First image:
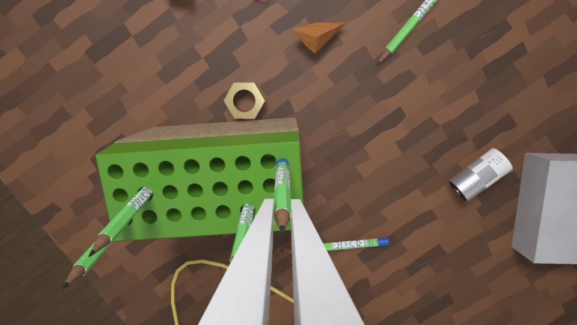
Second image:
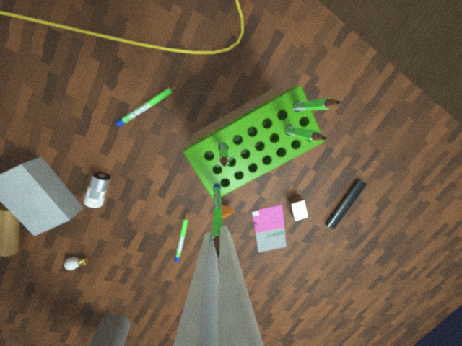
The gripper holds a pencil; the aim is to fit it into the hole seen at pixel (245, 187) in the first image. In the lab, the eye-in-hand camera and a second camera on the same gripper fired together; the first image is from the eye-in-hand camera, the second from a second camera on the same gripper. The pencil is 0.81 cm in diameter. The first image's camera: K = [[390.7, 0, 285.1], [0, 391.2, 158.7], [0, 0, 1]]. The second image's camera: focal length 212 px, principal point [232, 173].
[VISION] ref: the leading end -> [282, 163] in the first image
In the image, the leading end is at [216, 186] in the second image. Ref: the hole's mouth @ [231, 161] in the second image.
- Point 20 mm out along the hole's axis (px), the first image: [242, 199]
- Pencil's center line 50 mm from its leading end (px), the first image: [282, 186]
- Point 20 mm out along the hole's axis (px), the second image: [232, 166]
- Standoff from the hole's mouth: 0.001 m
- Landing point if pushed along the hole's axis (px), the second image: [216, 185]
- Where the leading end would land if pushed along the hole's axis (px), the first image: [282, 162]
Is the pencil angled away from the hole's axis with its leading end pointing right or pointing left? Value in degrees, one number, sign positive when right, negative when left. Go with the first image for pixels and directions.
1
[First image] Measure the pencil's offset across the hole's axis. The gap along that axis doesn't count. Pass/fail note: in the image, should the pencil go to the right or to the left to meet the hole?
To the left
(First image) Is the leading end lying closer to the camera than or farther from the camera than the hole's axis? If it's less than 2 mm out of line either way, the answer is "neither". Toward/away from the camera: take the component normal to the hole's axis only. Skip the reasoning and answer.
Closer
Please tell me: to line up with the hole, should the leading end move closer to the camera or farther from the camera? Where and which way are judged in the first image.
Farther
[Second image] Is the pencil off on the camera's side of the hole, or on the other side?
the other side
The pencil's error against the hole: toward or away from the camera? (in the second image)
Away
